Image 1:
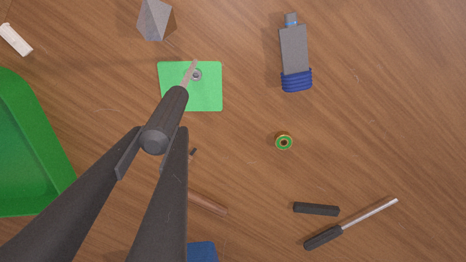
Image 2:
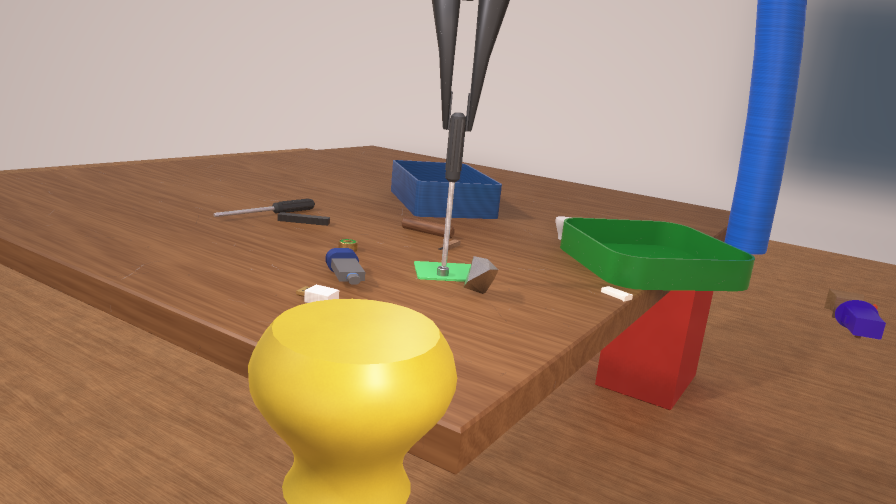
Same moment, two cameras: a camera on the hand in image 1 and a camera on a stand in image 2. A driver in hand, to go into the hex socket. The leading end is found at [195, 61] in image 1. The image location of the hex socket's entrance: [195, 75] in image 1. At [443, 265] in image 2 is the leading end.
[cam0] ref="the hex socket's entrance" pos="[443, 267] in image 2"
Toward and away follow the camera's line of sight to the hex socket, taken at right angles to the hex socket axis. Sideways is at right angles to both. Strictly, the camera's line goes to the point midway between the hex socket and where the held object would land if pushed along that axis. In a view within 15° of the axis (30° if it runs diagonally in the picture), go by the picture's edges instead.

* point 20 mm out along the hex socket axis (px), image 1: [192, 82]
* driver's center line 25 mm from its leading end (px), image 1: [191, 69]
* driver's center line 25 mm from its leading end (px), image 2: [446, 239]
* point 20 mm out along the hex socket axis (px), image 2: [445, 247]
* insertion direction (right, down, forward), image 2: [-0.09, 0.96, 0.27]
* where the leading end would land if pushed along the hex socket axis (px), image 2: [443, 272]
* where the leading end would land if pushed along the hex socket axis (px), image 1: [196, 59]
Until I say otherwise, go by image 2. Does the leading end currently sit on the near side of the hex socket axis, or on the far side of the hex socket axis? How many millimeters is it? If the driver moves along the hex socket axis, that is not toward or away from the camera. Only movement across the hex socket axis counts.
15.1 mm to the near side
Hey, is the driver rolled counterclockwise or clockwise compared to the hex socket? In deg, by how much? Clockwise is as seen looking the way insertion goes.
Unclear from this view: somewhere between 20° clockwise and 25° counterclockwise. I'd look again from closer, or from another side.
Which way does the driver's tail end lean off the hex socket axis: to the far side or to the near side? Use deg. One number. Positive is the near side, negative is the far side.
0
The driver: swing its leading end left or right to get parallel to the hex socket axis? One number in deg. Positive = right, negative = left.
0
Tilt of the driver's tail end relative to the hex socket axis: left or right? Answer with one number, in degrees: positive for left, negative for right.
0
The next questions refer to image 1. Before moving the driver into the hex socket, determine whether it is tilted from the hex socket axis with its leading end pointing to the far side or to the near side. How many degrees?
0°
